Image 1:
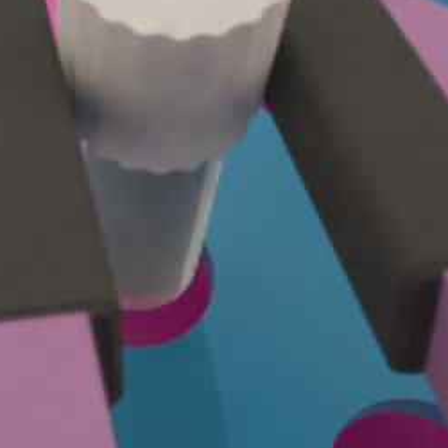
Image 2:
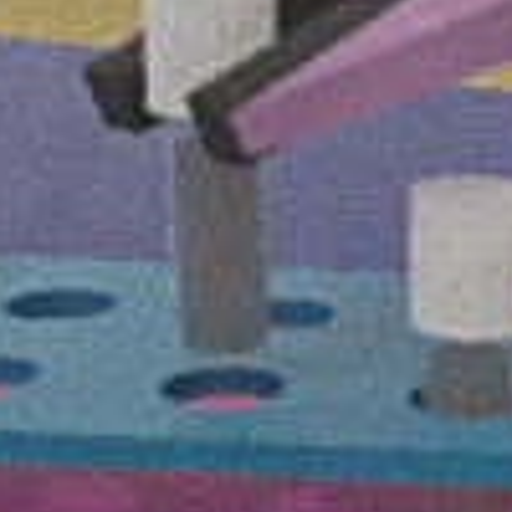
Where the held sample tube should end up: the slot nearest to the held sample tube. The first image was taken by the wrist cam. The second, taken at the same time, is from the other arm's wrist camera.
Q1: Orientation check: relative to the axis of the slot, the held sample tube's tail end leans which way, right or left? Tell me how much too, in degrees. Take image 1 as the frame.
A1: 0°
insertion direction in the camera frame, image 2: [-0.04, 0.94, 0.34]
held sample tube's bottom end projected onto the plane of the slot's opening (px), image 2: (226, 386)
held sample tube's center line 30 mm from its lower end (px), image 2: (211, 65)
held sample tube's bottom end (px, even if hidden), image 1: (133, 256)
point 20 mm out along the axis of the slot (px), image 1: (150, 155)
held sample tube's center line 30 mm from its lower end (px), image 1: (162, 46)
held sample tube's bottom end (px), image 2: (224, 351)
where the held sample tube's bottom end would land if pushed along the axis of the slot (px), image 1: (130, 275)
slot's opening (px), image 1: (133, 271)
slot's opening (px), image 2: (222, 386)
